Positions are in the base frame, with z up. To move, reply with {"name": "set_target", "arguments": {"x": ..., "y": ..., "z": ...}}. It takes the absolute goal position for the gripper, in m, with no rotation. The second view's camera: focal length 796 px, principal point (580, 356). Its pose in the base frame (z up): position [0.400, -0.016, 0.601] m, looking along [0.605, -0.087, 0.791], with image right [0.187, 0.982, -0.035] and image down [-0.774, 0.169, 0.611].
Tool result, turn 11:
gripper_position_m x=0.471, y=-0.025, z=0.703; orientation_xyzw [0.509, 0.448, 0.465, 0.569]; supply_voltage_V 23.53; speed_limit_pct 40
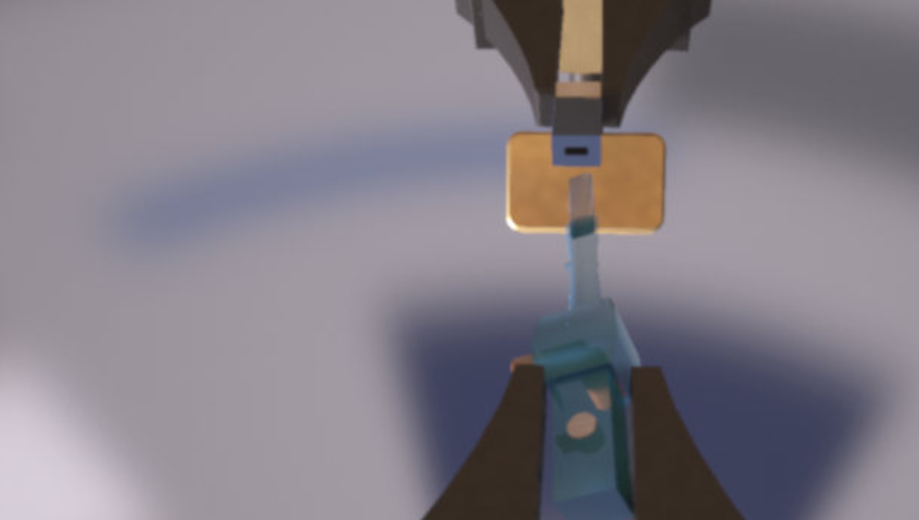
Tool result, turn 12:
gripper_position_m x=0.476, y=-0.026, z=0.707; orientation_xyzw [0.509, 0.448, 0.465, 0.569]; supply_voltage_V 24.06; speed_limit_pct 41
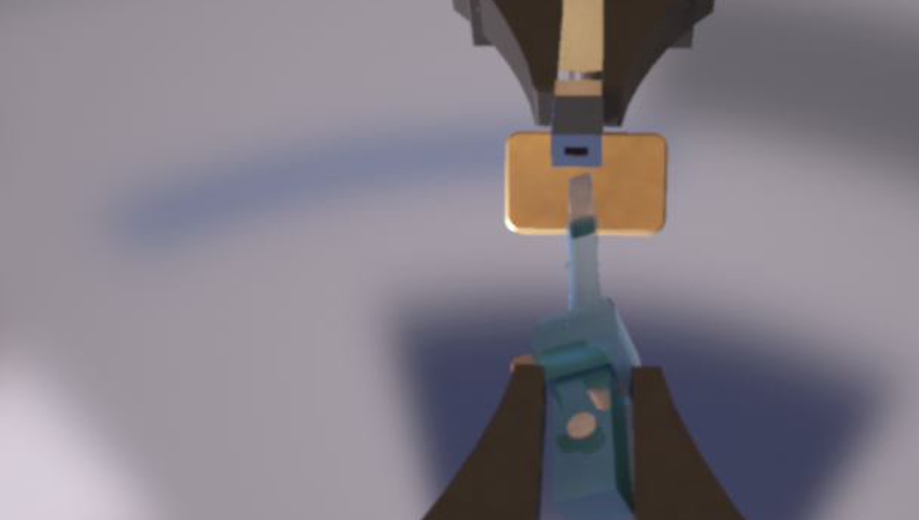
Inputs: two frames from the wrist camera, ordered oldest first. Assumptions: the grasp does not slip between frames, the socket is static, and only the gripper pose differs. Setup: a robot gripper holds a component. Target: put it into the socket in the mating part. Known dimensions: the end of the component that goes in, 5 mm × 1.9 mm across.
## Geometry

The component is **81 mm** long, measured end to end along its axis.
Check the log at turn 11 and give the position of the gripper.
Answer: x=0.471, y=-0.025, z=0.703
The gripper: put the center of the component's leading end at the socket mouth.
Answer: {"name": "set_target", "arguments": {"x": 0.484, "y": -0.028, "z": 0.706}}
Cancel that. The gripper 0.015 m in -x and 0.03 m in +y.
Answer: {"name": "set_target", "arguments": {"x": 0.461, "y": 0.004, "z": 0.707}}
